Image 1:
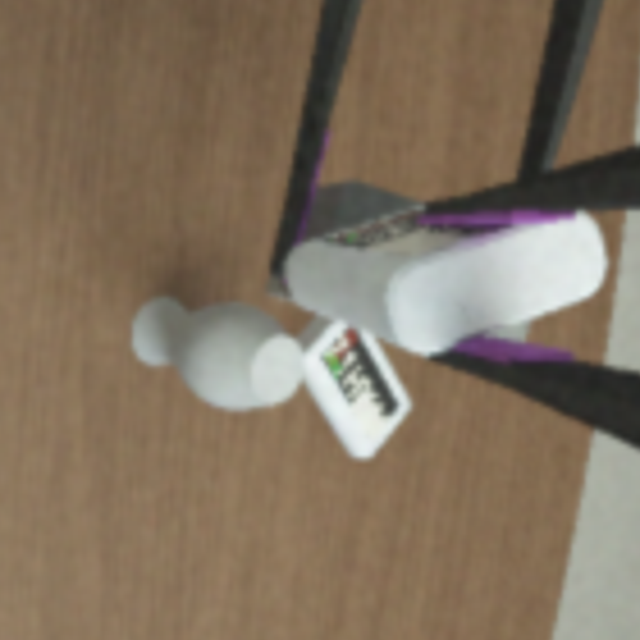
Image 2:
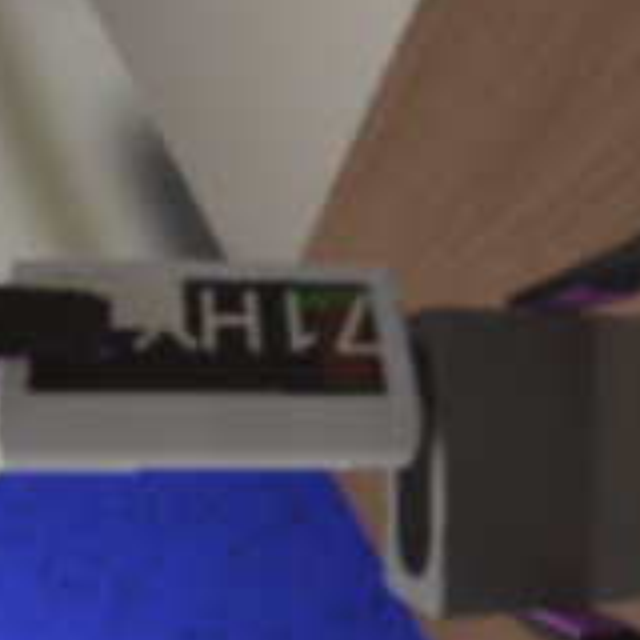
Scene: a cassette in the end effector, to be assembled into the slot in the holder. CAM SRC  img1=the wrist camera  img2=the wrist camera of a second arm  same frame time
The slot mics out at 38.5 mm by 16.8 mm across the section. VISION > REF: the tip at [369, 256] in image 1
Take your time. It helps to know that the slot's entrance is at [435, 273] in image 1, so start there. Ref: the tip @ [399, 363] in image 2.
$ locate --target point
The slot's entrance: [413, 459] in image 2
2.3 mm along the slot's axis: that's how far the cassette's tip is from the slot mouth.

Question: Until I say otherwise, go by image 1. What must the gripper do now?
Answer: Swing the cassette's rear end 2° up in the image, pivoting on its tip. Twist it 34° clockwise, as seen from its rear end. Shift the cassette 2.6 mm down in the image and 15.3 mm away from the camera. Then slide it straight in.

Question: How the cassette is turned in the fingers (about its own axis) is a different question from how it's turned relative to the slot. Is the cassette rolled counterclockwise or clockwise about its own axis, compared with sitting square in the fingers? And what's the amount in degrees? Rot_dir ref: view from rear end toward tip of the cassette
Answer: counterclockwise, 18°
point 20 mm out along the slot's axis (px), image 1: [476, 276]
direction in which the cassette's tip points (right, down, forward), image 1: [-0.18, -0.07, 0.98]
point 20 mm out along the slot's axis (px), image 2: [292, 461]
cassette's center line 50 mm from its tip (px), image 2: [82, 359]
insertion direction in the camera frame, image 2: [0.96, 0.00, 0.29]
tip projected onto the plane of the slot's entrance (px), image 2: [412, 363]
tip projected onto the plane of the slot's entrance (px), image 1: [365, 256]
